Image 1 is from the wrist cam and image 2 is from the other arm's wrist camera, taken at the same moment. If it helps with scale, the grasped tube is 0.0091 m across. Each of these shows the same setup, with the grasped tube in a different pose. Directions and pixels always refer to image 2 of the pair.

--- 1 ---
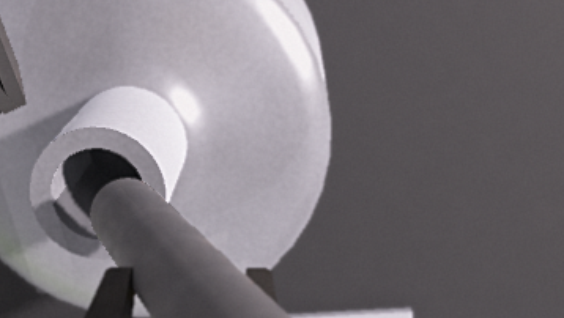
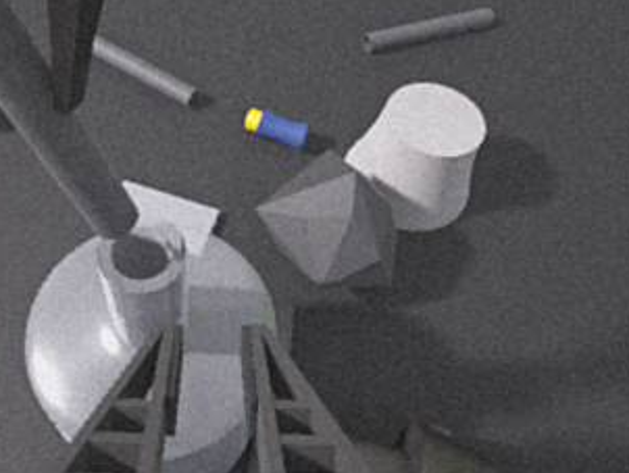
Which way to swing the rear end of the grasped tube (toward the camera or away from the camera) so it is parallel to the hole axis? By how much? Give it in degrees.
Toward, 7°

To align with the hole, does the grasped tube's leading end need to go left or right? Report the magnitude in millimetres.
Right, 3.7 mm

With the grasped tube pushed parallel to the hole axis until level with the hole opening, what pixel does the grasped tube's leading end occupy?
(121, 242)

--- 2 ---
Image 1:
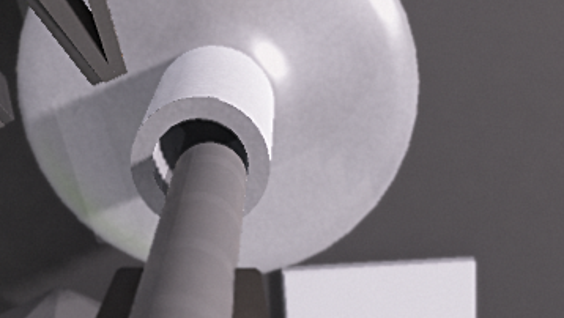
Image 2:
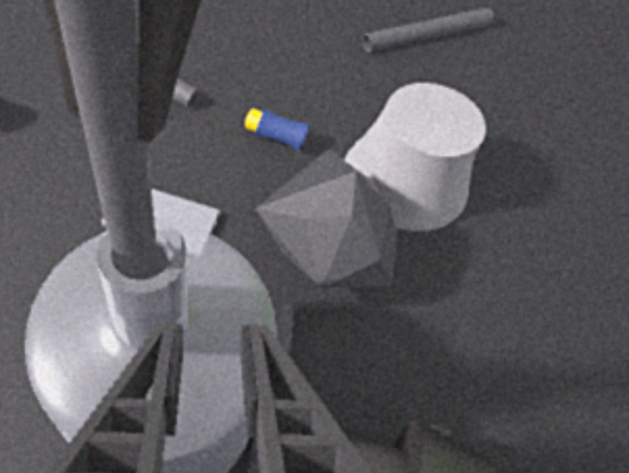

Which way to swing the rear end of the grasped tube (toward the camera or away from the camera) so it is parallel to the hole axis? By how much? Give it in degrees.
0°

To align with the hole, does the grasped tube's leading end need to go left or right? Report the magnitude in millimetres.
Right, 1.3 mm

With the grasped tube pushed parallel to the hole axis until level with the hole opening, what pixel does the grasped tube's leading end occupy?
(134, 249)

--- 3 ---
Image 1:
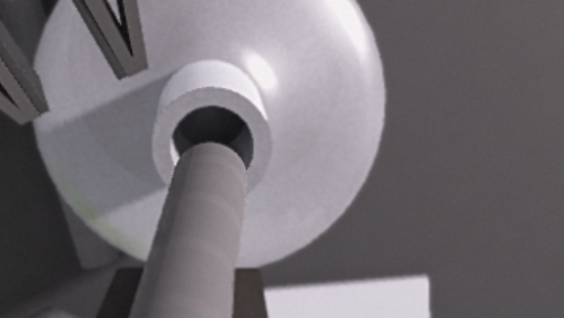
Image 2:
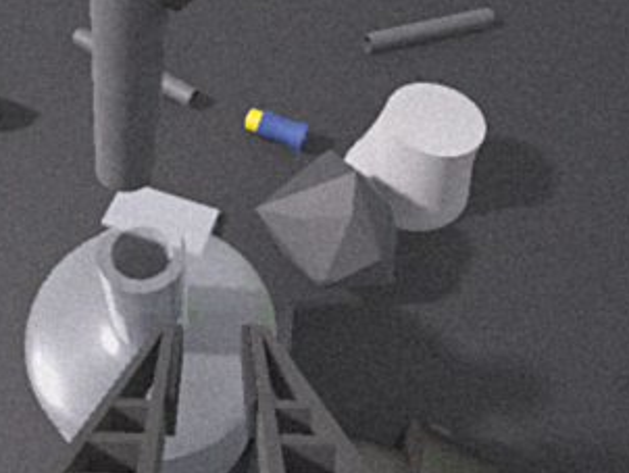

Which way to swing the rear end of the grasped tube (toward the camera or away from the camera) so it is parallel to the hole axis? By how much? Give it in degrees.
Toward, 2°

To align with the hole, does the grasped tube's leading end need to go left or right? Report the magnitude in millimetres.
Right, 0.7 mm

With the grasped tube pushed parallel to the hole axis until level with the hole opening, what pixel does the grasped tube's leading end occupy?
(139, 260)
